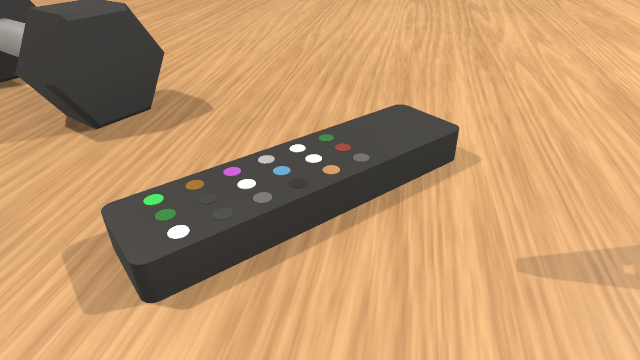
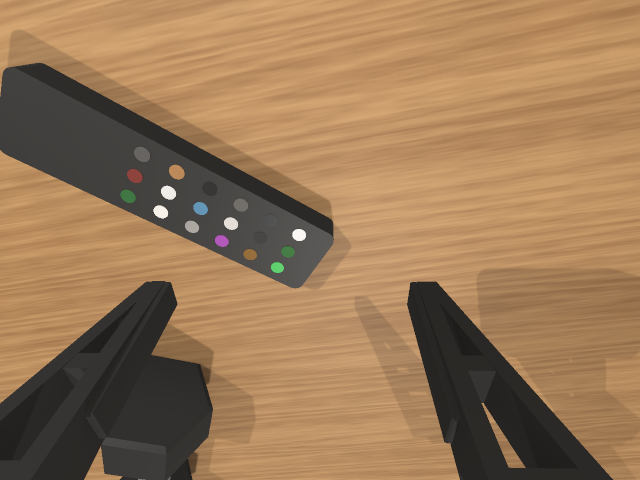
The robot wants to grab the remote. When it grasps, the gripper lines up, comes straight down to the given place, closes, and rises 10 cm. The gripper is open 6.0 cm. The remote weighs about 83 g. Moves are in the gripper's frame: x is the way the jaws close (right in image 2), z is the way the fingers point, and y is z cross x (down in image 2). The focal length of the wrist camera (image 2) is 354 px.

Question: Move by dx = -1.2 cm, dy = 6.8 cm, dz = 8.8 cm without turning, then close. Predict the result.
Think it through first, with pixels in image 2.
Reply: Open fingertips: (238, 282) and (343, 282)
Their height above the table: 1.1 cm
Way in: clear.
The fingers overlap it by 0.5 cm from their tips.
They only catch its edge, so the first finger pushes it aside.
Answer: A finger catches its edge, and pushes it aside.

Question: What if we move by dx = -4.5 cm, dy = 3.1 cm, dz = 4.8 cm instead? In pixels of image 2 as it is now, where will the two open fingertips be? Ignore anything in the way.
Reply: (127, 274) and (268, 274)

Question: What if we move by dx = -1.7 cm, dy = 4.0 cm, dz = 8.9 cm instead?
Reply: (222, 240) and (334, 240)

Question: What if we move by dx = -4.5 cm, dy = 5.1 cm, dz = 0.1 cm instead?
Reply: (80, 406) and (255, 408)

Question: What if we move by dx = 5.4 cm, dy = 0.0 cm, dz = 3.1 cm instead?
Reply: (372, 230) and (557, 229)
